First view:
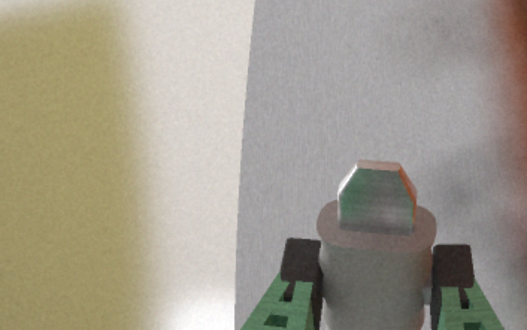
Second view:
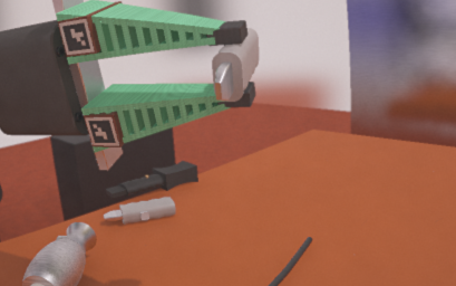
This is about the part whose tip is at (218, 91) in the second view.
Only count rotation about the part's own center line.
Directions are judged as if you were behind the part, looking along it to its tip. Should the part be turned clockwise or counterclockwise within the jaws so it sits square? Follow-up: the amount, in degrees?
Clockwise, 4°

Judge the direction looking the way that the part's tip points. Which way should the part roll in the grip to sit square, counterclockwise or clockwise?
Clockwise

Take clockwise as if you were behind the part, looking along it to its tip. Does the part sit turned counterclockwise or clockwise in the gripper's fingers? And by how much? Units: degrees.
Counterclockwise, 4°

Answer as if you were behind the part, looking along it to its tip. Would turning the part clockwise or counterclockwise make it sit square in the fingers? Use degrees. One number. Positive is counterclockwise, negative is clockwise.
-4
